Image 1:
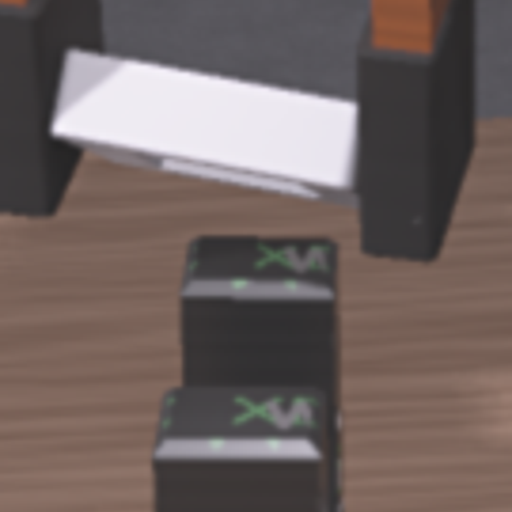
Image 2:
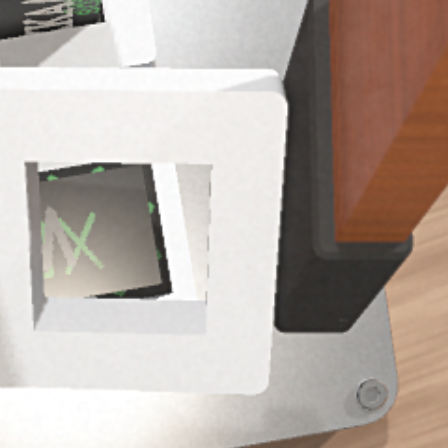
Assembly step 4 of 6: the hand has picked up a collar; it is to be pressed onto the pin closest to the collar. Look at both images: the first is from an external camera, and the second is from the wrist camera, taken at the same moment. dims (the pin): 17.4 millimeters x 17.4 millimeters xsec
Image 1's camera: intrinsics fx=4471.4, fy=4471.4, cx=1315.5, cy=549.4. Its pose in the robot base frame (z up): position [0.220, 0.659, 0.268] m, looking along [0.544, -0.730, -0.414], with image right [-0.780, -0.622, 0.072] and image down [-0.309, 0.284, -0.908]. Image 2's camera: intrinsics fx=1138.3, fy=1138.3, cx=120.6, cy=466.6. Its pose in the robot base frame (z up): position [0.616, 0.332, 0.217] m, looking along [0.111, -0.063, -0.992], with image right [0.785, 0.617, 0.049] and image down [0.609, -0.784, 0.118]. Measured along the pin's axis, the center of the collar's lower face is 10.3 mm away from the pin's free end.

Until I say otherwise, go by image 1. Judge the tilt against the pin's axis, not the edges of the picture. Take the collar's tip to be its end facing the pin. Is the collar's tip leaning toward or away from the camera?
It's leaning toward the camera.
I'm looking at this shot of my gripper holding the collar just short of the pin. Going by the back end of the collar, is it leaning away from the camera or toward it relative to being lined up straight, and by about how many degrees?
Away from the camera, 24°
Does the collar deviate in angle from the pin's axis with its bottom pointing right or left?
left
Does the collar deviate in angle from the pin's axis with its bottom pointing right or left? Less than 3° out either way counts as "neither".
left
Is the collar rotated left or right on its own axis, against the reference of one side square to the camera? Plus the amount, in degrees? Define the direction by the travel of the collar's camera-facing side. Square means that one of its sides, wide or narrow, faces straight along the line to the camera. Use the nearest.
11° left
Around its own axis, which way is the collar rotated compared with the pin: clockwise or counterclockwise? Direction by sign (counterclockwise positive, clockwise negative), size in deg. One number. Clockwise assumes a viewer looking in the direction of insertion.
-10
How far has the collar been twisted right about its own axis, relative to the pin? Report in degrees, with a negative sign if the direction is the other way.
-10
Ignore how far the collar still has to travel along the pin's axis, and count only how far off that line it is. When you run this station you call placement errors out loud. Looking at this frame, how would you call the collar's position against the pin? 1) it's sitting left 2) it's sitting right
1
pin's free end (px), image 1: [260, 258]
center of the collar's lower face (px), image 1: [227, 175]
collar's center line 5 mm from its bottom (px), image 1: [235, 133]
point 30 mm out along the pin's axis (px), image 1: [253, 13]
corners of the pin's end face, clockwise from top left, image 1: [199, 235], [326, 236], [322, 282], [191, 281]
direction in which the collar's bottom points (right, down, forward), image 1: [-0.18, 0.98, -0.02]
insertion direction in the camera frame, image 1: [-0.07, 0.91, 0.41]
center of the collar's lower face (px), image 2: [124, 220]
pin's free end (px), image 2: [93, 234]
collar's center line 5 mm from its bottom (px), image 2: [121, 236]
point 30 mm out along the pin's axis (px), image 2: [100, 208]
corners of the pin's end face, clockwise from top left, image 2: [23, 184], [141, 164], [161, 283], [45, 304]
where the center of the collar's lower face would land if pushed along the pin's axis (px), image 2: [120, 228]
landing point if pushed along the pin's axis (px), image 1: [230, 258]
